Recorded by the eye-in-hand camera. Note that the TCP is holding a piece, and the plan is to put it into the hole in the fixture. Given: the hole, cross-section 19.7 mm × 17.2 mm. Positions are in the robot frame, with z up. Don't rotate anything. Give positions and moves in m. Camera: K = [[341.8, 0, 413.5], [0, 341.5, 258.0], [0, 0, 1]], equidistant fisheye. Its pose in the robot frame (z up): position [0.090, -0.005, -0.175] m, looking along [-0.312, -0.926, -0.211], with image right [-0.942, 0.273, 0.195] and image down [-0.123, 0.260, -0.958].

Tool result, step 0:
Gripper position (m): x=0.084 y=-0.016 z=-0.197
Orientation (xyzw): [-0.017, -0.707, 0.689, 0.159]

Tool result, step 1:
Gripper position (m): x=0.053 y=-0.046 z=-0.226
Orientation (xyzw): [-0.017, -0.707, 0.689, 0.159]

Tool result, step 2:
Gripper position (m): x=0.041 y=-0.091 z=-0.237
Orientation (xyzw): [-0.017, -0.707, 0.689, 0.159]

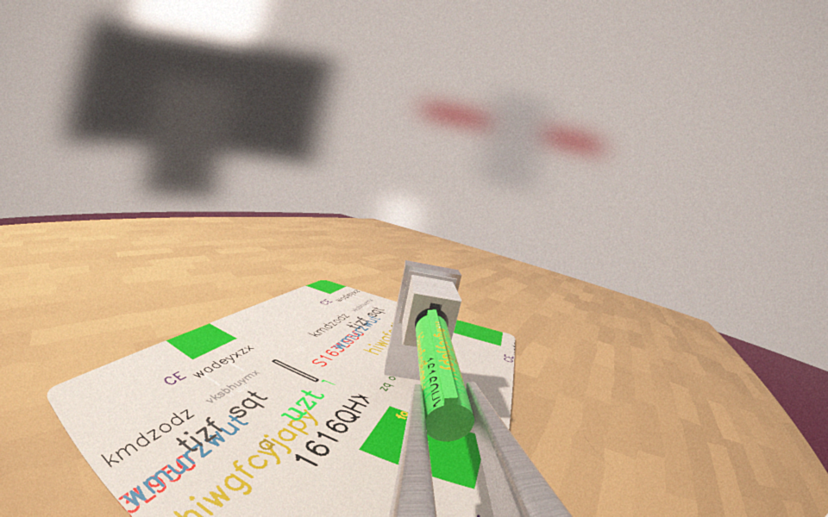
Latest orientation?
[-0.017, -0.707, 0.689, 0.159]
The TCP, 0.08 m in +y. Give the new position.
x=0.041 y=-0.011 z=-0.237
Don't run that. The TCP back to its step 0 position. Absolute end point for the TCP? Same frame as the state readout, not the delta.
x=0.084 y=-0.016 z=-0.197
